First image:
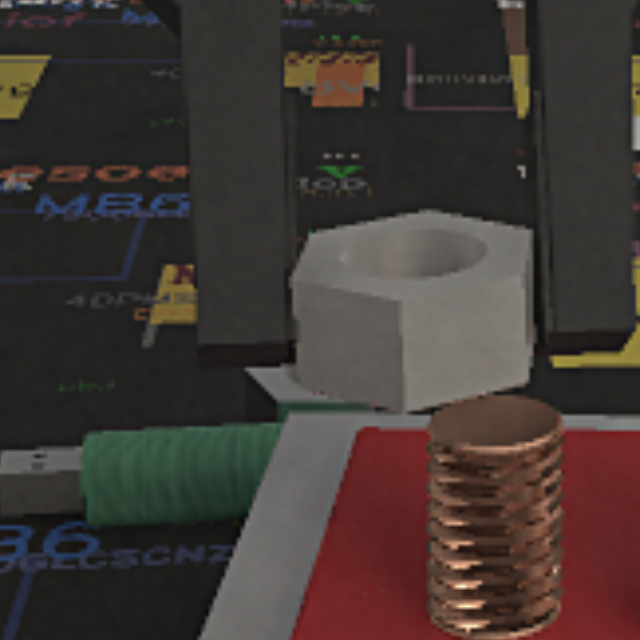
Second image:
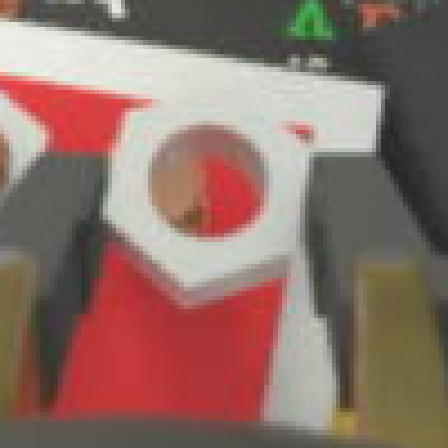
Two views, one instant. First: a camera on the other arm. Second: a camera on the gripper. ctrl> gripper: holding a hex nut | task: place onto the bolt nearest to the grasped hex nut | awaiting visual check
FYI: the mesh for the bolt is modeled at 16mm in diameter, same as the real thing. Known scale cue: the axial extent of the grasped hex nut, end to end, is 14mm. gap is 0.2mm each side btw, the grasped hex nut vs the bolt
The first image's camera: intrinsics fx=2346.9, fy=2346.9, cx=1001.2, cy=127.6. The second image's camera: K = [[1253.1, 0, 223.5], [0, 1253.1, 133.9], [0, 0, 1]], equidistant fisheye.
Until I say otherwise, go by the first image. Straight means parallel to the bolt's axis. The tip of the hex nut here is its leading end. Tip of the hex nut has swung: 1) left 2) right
2

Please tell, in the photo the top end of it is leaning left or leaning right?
left

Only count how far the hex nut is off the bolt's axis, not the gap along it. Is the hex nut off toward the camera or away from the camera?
away from the camera

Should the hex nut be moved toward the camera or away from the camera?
toward the camera

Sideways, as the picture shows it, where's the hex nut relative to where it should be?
Too far left
